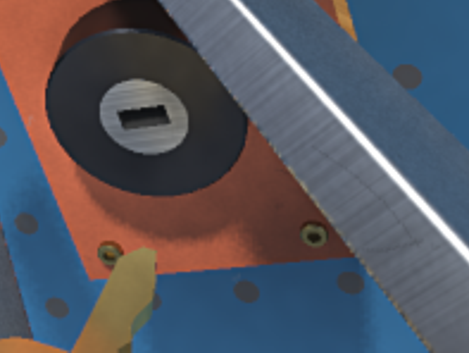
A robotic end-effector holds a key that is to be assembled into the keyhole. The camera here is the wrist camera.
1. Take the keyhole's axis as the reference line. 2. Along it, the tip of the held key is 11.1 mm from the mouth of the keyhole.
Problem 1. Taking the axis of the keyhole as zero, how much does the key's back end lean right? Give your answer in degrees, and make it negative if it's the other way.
-10

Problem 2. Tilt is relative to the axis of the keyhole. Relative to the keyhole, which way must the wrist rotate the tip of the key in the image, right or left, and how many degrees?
Left, 10 degrees

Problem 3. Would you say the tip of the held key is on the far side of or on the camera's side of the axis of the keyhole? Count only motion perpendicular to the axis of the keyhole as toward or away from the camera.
Far side

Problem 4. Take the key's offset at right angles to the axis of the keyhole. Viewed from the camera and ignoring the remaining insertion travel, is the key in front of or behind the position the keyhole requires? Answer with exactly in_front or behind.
behind

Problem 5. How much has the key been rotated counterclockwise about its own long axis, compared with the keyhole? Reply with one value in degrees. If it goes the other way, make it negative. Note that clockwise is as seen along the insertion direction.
-19

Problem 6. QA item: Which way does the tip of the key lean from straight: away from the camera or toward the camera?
The tip leans 7° away from the camera.

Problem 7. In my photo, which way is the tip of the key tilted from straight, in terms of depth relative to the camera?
Away from the camera
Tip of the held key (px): [149, 257]
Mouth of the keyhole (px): [143, 117]
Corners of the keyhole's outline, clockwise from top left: [116, 110], [164, 104], [171, 123], [123, 130]
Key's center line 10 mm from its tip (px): [123, 312]
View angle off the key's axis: 42°
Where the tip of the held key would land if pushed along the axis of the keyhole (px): [162, 192]
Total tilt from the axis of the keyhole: 12°
